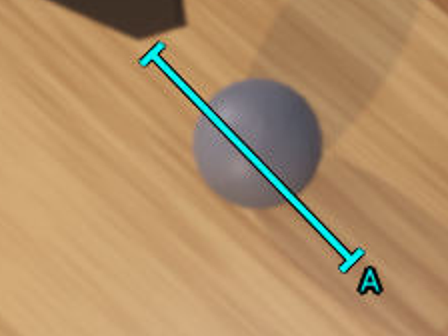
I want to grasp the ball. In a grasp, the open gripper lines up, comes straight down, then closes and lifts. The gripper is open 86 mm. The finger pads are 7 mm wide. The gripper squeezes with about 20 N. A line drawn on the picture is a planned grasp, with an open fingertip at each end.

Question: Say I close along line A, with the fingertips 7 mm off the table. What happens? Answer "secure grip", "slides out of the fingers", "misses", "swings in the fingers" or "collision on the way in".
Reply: secure grip
